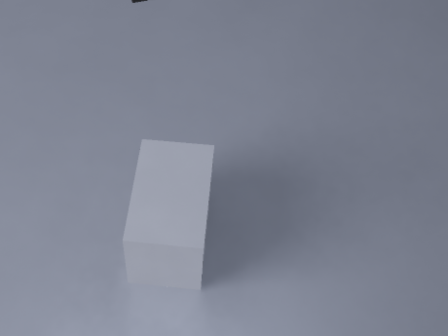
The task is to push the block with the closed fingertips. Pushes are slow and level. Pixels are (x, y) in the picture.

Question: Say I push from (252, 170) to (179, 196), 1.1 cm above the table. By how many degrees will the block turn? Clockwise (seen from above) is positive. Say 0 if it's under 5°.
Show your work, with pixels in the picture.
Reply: In the picture, it goes mostly left.
The center of mass is at (171, 213). Projected to the push's height, it's at (171, 225).
The push's line passes above the center of mass.
Pushing left, above the center of mass, turns it counterclockwise.
Answer: -38
